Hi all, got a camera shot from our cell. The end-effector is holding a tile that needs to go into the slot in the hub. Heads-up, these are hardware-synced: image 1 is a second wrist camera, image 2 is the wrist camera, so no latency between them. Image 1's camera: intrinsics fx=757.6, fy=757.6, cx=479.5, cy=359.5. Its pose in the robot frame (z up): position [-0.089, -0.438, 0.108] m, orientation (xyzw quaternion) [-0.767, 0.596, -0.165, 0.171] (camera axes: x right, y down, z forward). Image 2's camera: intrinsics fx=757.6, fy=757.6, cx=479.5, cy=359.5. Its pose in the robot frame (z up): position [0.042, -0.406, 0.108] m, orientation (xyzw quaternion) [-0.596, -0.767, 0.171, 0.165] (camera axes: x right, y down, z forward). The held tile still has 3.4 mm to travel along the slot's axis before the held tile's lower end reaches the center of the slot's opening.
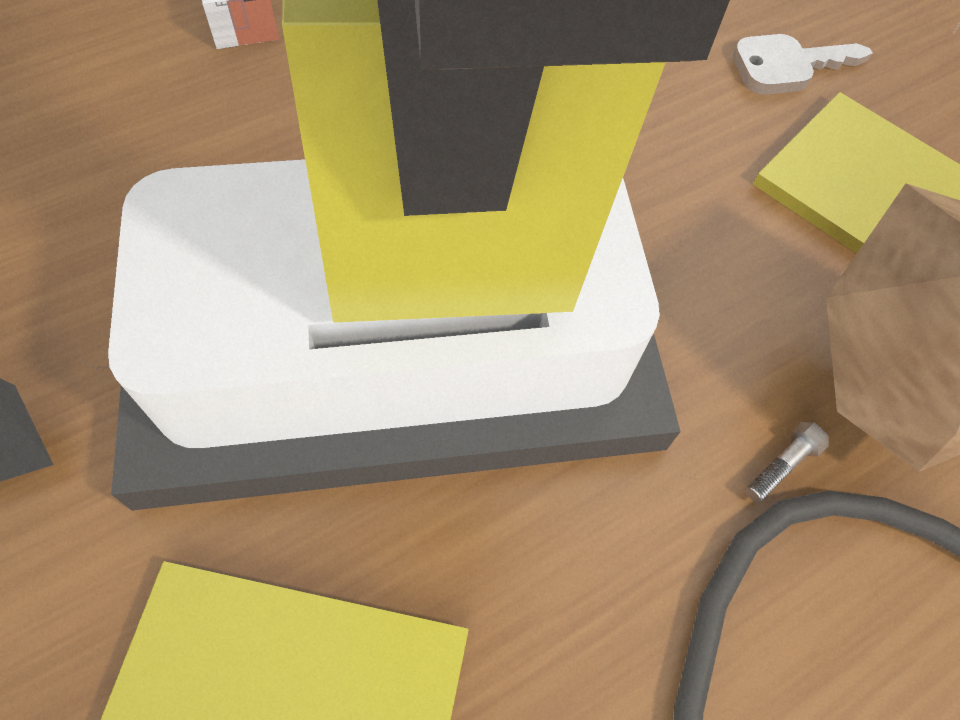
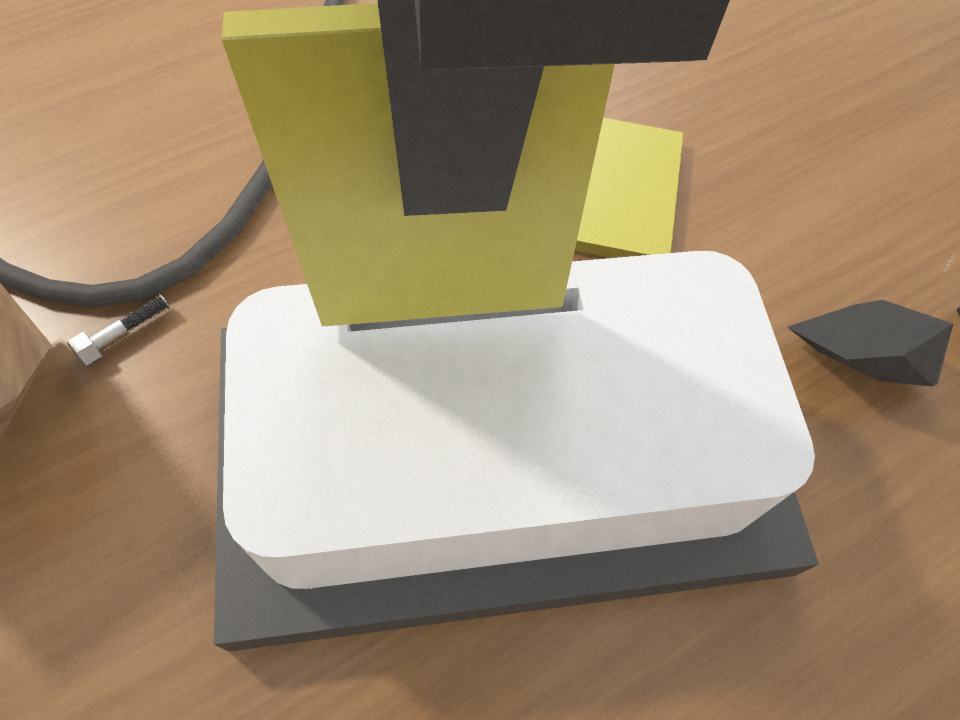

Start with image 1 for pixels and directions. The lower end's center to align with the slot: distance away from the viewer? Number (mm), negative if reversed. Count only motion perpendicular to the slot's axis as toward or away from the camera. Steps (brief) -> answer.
Image 1: lower end at [454, 307], slot at [429, 326]
Image 2: lower end at [442, 307], slot at [466, 309]
Let g be the gap along the axis, d the offset away from image 1's camera, and s the offset to the right in image 1
s ≈ 4.2 mm
In image 1 it looks 3.1 mm out along the axis: 0.5 g + 0.87 d - 0.03 s = 3.1
In image 2 it looks 0.1 mm out along the axis: 0.52 g - 0.85 d - 0.05 s = 0.1
Solving: g = 3.4 mm, d = 1.7 mm
=> -1.7

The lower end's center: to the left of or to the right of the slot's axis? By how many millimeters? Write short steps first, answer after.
Lower end at [454, 307], slot at [429, 326]
Gap along the axis ≈ 3.4 mm
Pushed straight in, it lands at [453, 317]
Its miss has a component of 23.9 px to the right
Scale that way ≈ 5.75 px/mm
Offset = 23.9 / 5.75 = 4.2 mm
=> Right, 4.2 mm

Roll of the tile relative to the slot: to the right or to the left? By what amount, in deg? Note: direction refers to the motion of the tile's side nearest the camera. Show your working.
Across its lower end, its midline runs from [332, 312] to [570, 302]
Matched to the slot, that would run from [333, 316] to [570, 299]
So it's rolled about 2° to the left
=> Left, 2°
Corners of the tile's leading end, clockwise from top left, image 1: [332, 302], [569, 292], [572, 312], [333, 323]
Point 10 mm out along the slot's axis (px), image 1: [429, 295]
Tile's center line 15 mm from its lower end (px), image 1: [459, 256]
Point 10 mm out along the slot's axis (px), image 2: [468, 277]
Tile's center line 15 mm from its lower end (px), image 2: [439, 256]
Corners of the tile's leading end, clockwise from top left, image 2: [321, 306], [558, 287], [562, 307], [322, 327]
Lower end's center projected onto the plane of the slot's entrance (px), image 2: [442, 317]
